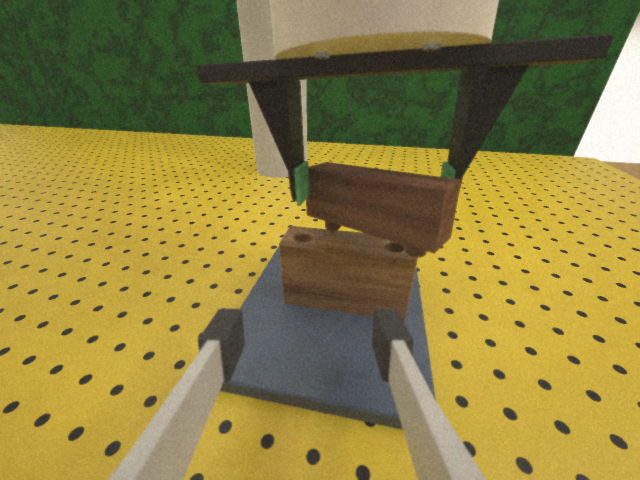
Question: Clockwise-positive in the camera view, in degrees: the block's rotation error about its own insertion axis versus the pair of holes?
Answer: 30°
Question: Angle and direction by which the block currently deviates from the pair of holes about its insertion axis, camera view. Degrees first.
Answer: 30° clockwise
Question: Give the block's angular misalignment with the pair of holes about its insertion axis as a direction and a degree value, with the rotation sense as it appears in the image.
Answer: clockwise 30 deg
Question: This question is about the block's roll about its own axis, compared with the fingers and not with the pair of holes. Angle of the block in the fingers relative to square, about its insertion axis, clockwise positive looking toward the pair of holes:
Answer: +30°
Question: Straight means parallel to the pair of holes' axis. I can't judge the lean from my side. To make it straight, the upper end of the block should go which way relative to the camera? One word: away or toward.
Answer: toward
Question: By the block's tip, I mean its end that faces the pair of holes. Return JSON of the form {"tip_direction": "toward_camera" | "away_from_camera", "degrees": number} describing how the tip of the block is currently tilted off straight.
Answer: {"tip_direction": "toward_camera", "degrees": 4}
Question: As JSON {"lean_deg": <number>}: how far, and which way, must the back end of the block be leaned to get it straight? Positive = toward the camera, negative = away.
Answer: {"lean_deg": 4}
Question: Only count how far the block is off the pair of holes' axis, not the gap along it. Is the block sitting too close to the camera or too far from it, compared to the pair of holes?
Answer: Too close
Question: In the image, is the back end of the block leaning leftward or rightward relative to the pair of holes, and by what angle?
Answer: Leftward, 3°
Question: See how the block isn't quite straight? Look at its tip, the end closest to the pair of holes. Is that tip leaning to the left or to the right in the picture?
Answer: Right
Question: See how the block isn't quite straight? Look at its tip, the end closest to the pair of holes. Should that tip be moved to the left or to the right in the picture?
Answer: Left
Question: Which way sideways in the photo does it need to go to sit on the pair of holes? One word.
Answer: left
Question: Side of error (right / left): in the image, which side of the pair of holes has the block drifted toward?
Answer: Right
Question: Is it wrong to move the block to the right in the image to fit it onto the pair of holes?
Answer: Yes
